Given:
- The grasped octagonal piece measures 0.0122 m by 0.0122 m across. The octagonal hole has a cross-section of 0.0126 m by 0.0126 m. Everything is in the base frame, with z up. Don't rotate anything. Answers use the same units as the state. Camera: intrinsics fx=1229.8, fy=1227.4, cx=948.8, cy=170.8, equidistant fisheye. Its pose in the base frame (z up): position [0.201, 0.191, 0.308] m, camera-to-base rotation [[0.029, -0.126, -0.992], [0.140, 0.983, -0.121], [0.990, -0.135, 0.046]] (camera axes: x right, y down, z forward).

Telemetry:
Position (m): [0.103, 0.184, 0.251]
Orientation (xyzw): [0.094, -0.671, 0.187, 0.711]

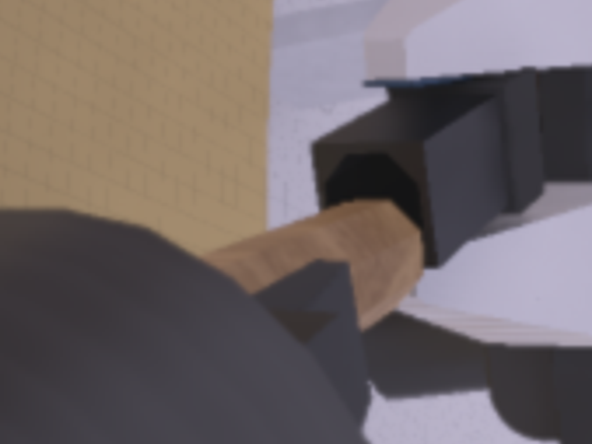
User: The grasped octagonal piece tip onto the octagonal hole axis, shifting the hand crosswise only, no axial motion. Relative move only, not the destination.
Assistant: [0.002, -0.005, 0.001]
